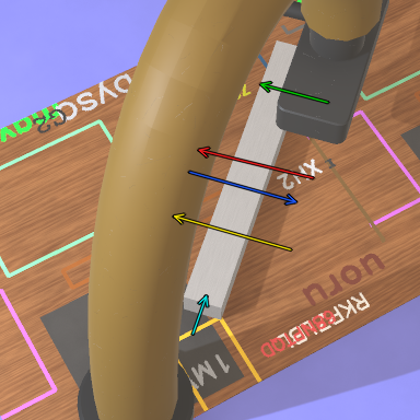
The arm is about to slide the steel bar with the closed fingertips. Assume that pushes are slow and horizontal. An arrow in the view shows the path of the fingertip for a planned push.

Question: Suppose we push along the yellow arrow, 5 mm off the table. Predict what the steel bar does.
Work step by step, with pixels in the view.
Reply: The push goes from [290, 249] to [174, 216].
In the view, it goes mostly left.
The center of mass is at [250, 173]. Projected to the push's height, it's at [249, 177].
The push's line passes below the center of mass.
Pushing left, below the center of mass, turns it clockwise.
Answer: It slides, and turns clockwise by about 30° (seen from above).
